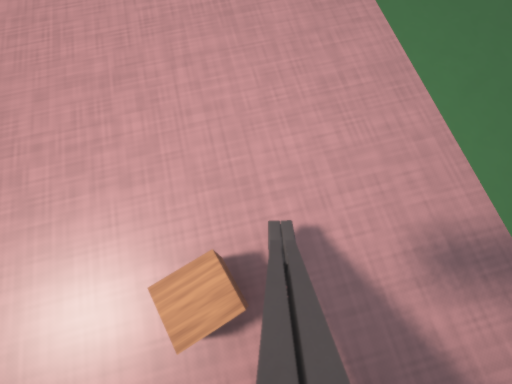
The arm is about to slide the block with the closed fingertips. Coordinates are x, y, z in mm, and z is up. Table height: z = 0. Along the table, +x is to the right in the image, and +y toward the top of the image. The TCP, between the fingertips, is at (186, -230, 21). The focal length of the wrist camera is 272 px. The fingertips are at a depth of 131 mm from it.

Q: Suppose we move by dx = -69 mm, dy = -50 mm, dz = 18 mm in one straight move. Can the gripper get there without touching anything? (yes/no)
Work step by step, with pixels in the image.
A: Path of the gripper's tip: (279, 231) to (93, 358)
Height above the table: 21 mm to 39 mm
After 15 mm, a finger hits the block at (240, 301).
Answer: no
